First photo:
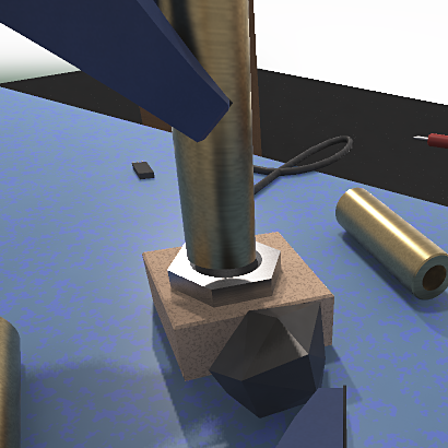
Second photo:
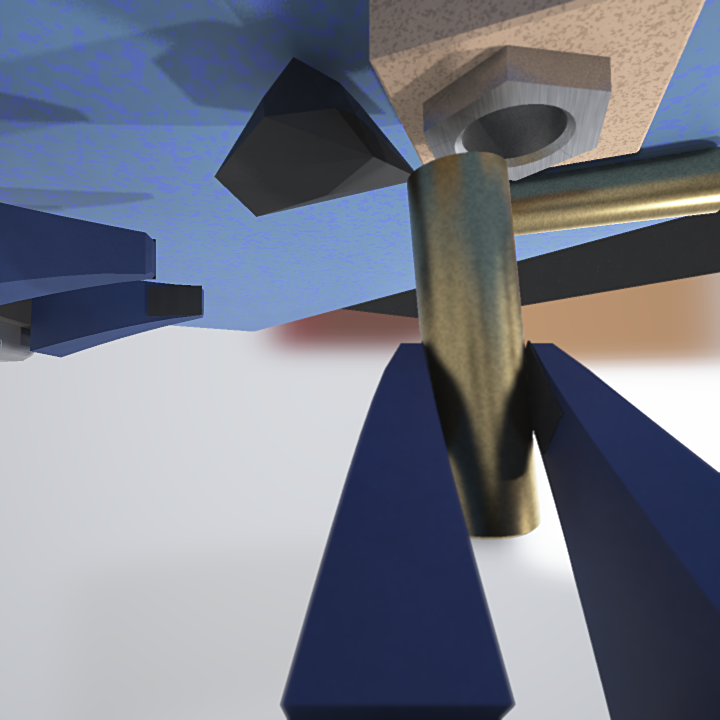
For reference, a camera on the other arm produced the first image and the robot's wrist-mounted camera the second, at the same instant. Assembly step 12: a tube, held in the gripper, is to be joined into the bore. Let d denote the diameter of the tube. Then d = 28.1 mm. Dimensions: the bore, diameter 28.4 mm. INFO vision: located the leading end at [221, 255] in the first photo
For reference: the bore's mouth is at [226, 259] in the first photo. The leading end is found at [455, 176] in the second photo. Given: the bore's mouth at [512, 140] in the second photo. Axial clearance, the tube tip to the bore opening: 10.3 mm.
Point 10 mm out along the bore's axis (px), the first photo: [223, 238]
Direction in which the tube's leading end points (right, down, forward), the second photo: [-0.08, -1.00, 0.03]
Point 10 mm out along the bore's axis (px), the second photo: [513, 174]
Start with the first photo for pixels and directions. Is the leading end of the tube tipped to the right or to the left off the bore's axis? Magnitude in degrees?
Left, 2.4°
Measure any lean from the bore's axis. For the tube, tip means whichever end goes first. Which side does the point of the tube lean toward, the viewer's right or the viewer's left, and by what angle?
The viewer's left, 2.4°
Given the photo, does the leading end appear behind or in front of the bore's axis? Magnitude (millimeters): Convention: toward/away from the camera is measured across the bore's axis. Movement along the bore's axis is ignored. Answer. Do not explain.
In front, 16.1 mm
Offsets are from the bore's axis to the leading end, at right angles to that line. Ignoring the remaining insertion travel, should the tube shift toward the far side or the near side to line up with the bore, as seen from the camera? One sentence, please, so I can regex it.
It should shift toward the far side.
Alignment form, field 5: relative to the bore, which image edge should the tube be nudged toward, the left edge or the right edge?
Right edge
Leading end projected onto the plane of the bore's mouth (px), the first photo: [224, 277]
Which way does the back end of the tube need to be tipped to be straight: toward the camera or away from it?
The back end needs to be tipped toward the camera.
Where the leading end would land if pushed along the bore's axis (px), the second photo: [455, 141]
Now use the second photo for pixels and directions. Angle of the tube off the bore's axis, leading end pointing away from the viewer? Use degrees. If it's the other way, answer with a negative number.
-3.0
